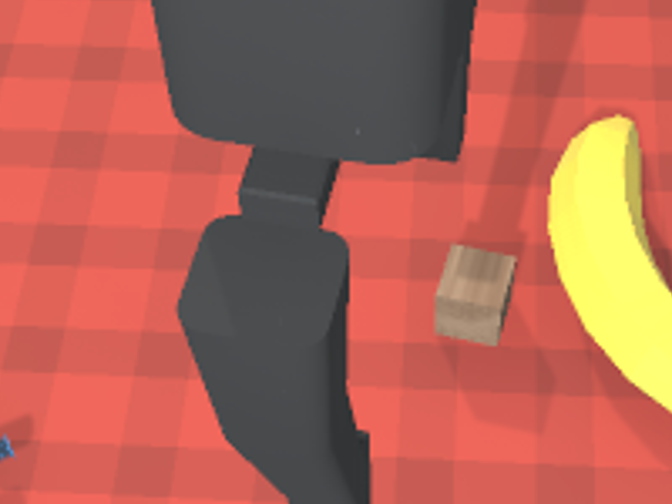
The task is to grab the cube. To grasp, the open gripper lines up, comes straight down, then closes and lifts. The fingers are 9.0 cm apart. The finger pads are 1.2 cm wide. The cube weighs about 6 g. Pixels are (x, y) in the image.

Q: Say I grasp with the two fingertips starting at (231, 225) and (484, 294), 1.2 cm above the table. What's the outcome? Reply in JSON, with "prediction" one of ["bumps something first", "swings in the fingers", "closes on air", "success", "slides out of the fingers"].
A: {"prediction": "bumps something first"}
